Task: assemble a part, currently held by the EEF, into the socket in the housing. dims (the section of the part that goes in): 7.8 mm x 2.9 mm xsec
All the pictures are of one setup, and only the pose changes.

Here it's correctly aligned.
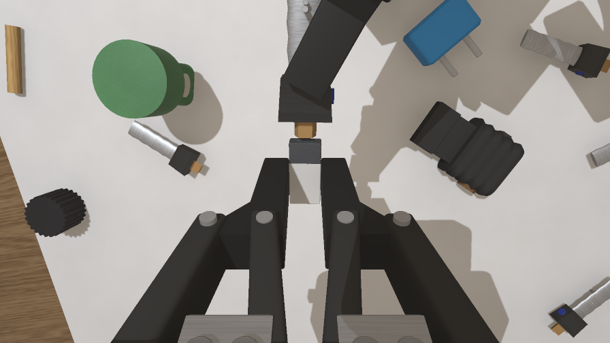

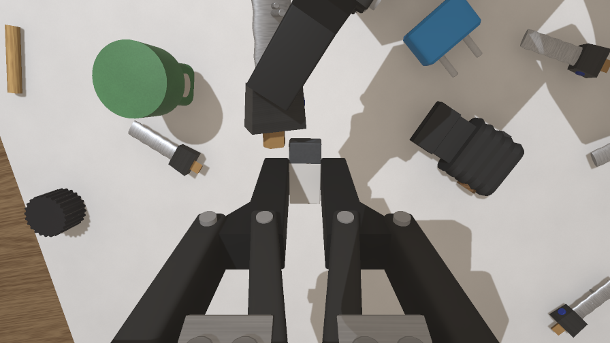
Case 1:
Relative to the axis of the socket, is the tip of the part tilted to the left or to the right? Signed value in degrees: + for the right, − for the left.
0.0

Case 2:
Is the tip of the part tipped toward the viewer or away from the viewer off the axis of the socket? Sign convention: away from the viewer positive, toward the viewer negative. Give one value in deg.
-0.4
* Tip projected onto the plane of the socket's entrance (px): (275, 147)
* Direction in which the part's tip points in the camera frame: [0.00, 0.92, 0.39]

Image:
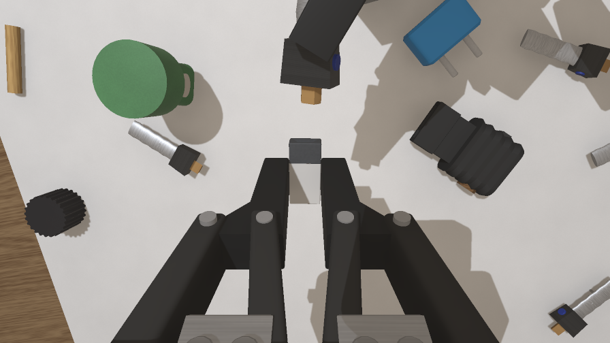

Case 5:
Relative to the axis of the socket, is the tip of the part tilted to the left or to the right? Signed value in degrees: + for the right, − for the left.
-2.1

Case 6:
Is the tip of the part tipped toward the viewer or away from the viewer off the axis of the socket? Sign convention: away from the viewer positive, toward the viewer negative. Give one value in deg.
0.6
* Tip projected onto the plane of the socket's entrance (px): (308, 137)
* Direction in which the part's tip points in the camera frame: [-0.04, 0.91, 0.41]

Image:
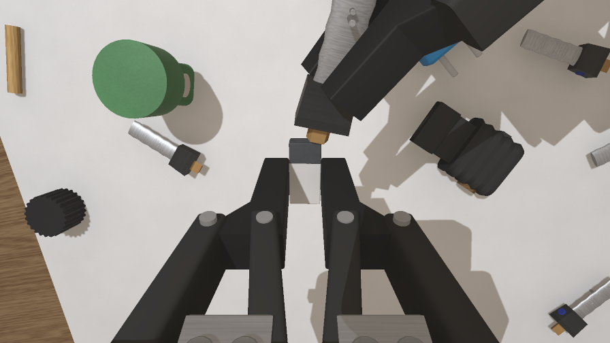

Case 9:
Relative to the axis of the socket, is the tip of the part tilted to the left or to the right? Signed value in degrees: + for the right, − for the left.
-12.0

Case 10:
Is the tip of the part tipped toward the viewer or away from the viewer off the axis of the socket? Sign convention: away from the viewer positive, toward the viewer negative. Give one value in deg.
10.5
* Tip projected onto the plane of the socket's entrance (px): (316, 143)
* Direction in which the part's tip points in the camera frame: [-0.21, 0.81, 0.55]

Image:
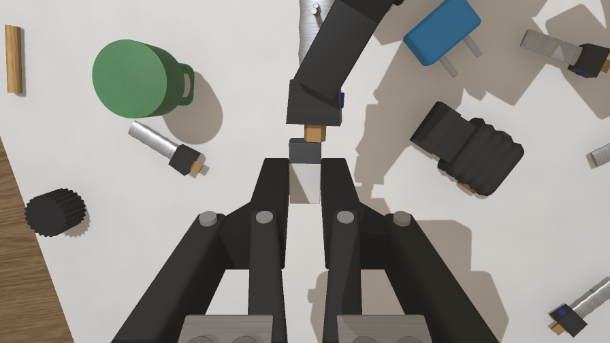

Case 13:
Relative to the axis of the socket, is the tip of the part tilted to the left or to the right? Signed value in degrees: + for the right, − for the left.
-0.7

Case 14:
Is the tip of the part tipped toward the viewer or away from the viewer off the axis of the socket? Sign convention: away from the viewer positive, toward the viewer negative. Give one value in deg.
-5.0
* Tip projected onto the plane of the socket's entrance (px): (314, 142)
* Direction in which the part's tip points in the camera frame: [-0.02, 0.95, 0.31]

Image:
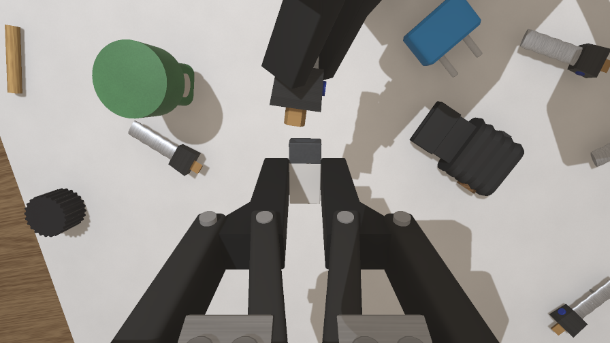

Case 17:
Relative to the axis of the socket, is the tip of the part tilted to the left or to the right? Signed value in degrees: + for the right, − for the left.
-7.5

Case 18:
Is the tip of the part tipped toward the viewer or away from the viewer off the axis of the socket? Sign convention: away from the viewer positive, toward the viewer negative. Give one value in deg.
-7.0
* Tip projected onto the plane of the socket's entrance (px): (293, 135)
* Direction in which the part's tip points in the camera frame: [-0.13, 0.95, 0.28]

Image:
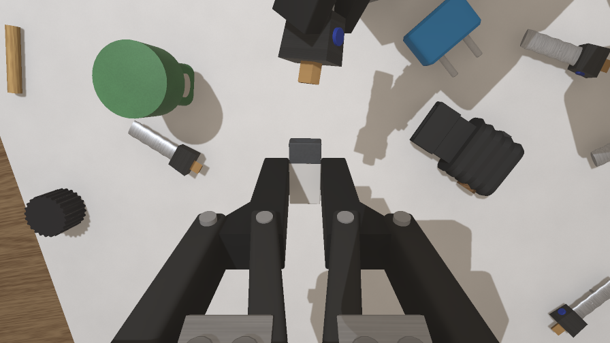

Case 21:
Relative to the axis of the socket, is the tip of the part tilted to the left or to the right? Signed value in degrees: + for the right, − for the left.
-8.5

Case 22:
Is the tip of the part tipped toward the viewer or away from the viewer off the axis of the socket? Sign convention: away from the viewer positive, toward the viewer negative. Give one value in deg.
-12.9
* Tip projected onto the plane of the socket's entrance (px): (306, 144)
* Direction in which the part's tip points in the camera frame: [-0.15, 0.97, 0.18]

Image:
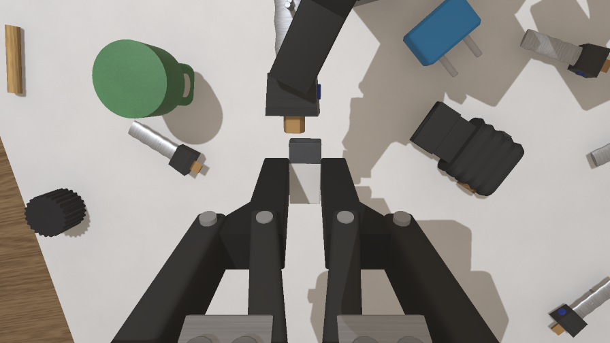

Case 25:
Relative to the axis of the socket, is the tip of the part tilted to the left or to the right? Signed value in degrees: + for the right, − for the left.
0.4

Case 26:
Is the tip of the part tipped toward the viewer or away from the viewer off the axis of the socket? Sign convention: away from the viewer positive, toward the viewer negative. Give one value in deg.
-6.0
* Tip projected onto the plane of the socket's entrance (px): (293, 138)
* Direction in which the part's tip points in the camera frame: [0.00, 0.95, 0.30]
